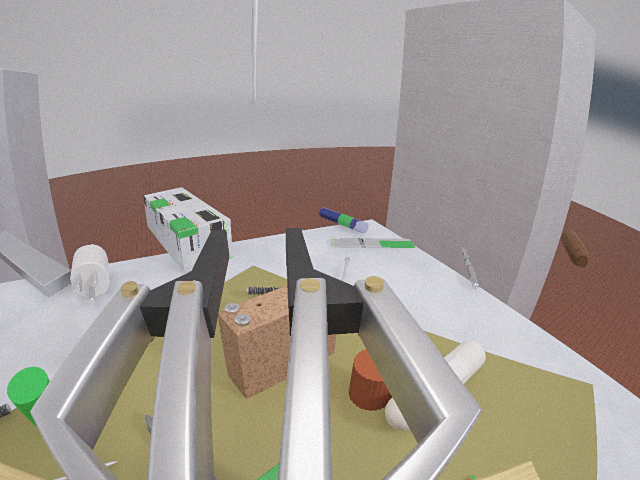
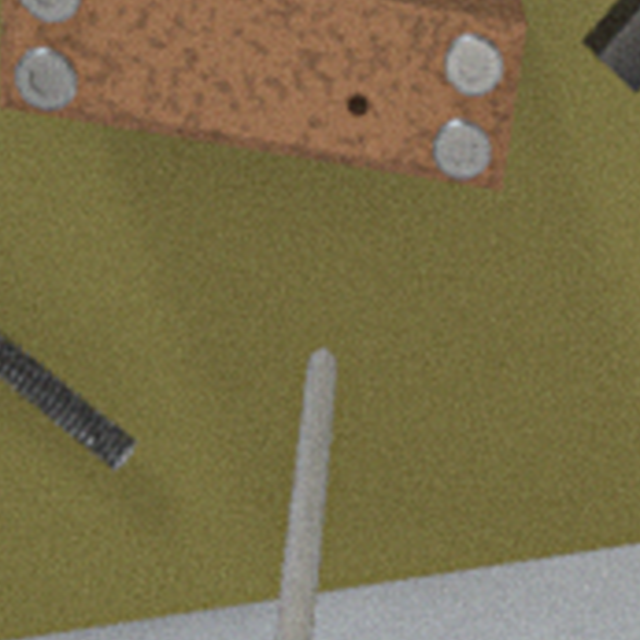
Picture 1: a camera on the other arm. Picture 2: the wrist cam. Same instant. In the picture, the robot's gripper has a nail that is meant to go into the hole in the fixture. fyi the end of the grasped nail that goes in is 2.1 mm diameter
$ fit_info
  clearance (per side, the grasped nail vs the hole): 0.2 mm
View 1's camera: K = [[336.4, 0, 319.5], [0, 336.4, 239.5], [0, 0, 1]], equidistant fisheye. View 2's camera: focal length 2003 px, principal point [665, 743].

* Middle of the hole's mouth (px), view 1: [258, 304]
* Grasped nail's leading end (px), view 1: [254, 105]
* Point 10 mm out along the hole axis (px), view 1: [257, 285]
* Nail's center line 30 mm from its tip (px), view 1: [254, 24]
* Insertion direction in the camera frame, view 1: [-0.05, 0.90, 0.42]
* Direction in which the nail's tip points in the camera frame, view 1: [-0.02, 0.91, 0.42]
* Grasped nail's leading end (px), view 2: [324, 349]
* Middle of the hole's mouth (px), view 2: [357, 106]
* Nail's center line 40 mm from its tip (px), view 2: [299, 581]
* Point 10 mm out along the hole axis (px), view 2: [354, 127]
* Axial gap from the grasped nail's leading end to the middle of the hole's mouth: 85.4 mm
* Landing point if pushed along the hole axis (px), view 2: [360, 103]
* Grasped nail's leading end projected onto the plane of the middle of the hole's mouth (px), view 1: [258, 304]
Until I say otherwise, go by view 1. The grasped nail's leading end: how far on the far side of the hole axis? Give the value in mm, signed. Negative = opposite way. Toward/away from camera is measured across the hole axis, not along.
-0.5
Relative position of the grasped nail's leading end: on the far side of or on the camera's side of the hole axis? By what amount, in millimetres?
Camera's side, 0.5 mm
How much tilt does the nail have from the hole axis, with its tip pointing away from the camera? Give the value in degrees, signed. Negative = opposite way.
-1
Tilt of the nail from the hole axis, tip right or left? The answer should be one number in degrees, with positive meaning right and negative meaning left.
1
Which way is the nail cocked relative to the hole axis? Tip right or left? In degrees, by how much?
Right, 1°
